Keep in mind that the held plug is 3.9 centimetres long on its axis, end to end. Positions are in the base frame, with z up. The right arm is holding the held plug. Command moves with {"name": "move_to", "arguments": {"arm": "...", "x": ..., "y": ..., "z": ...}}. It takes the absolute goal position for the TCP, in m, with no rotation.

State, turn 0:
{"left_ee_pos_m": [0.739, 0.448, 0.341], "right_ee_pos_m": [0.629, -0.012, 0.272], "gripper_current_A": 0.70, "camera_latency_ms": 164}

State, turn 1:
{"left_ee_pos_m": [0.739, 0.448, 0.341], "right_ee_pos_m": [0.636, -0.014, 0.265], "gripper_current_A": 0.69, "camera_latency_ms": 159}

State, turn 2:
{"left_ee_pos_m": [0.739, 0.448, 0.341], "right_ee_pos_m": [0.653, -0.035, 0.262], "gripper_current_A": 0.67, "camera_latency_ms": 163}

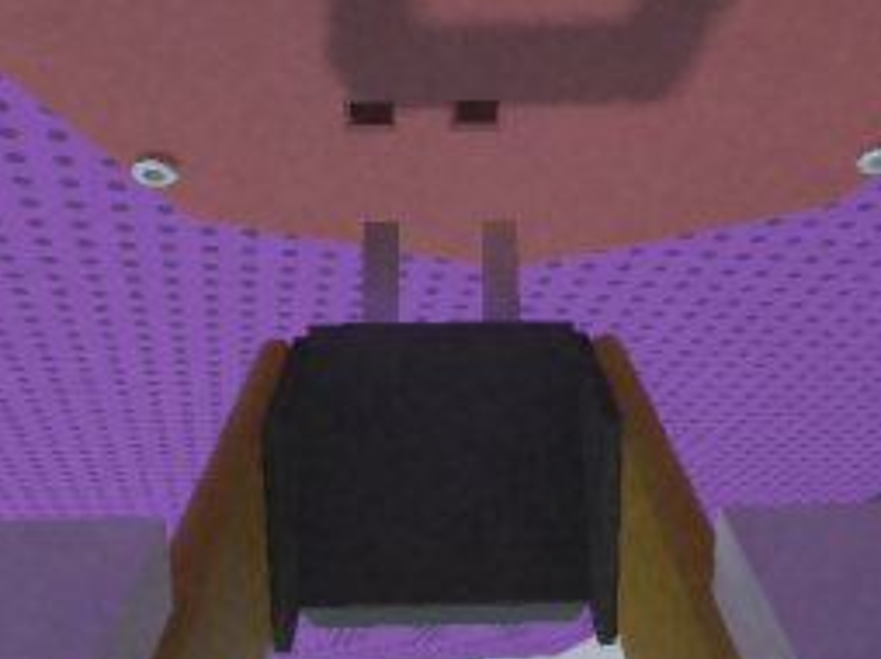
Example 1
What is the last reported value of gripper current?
0.67 A
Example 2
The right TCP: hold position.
{"name": "move_to", "arguments": {"arm": "right", "x": 0.653, "y": -0.035, "z": 0.262}}
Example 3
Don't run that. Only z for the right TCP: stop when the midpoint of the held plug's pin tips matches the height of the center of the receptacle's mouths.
{"name": "move_to", "arguments": {"arm": "right", "x": 0.653, "y": -0.035, "z": 0.245}}
